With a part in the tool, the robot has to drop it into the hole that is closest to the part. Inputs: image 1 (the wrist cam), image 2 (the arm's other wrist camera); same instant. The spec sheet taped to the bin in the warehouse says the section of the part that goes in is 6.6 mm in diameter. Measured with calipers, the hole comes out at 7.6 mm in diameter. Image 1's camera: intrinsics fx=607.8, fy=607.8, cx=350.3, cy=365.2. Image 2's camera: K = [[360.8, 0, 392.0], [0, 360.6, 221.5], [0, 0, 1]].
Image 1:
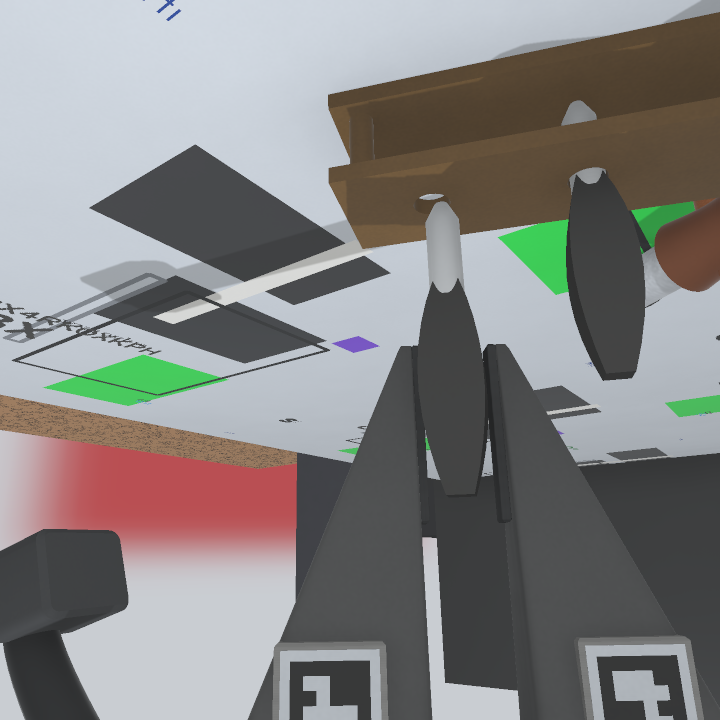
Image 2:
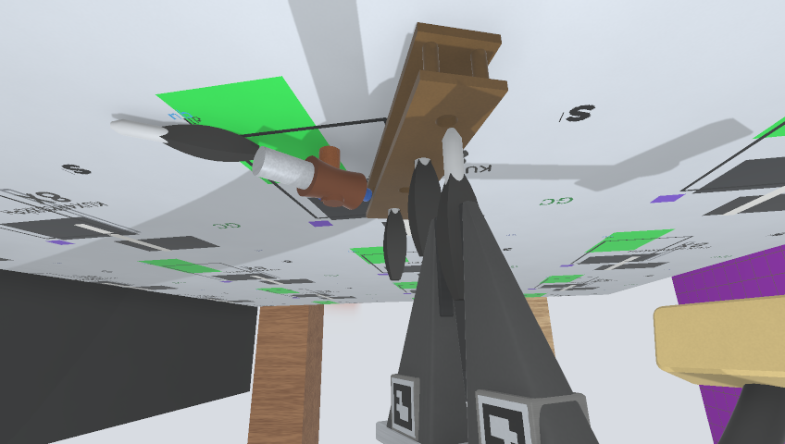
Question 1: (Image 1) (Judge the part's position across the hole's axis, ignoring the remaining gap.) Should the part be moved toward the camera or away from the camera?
away from the camera
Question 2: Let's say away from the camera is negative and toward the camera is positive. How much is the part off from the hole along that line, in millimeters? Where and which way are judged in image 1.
+2.4 mm
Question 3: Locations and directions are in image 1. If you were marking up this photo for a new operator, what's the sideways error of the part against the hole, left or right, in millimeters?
Right, 1.8 mm
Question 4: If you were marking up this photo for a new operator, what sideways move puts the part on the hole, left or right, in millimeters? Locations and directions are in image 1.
Left, 1.8 mm
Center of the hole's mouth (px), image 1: (431, 204)
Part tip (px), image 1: (440, 205)
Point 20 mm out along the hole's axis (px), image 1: (437, 292)
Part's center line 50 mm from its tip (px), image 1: (458, 452)
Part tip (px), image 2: (451, 129)
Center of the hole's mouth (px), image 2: (446, 121)
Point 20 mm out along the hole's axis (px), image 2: (450, 174)
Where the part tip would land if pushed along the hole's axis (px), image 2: (450, 124)
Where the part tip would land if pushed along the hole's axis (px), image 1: (440, 196)
